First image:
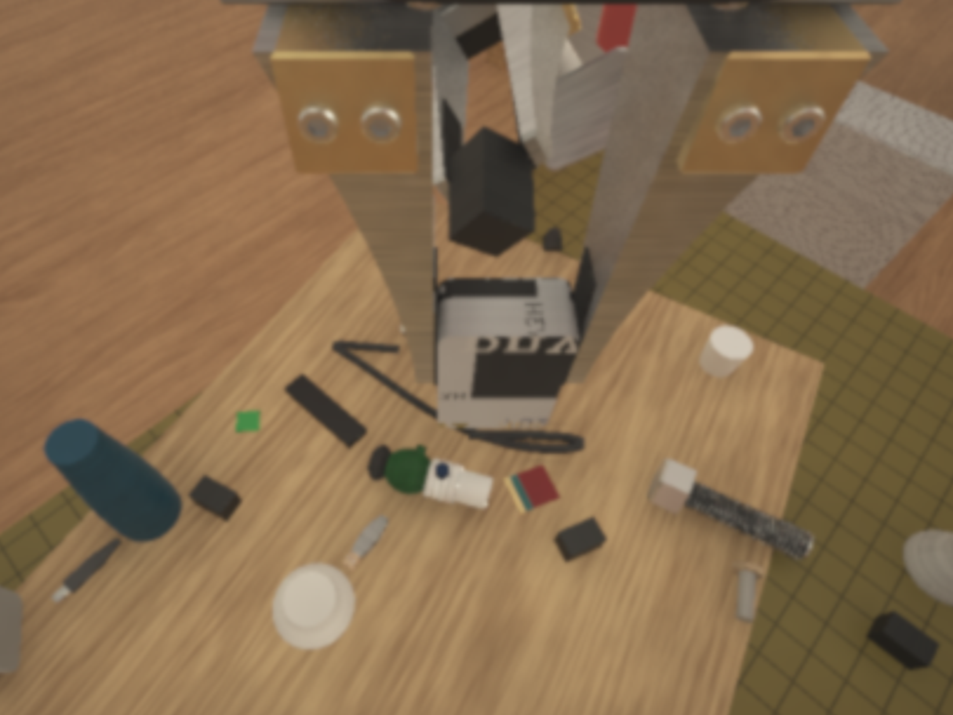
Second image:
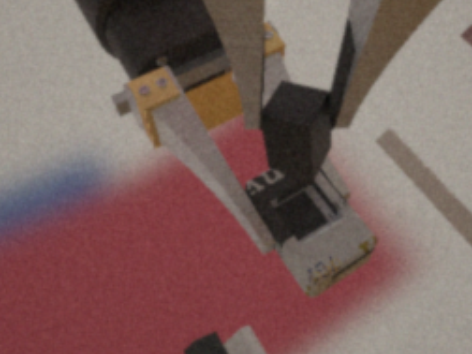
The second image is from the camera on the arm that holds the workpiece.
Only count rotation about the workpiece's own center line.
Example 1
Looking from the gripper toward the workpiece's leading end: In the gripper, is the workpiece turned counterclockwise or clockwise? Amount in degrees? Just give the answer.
28° clockwise
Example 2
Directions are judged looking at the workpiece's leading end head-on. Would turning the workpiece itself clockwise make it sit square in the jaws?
Yes
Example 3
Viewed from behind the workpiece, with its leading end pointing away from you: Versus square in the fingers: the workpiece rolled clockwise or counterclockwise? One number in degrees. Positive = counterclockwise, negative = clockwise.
-28
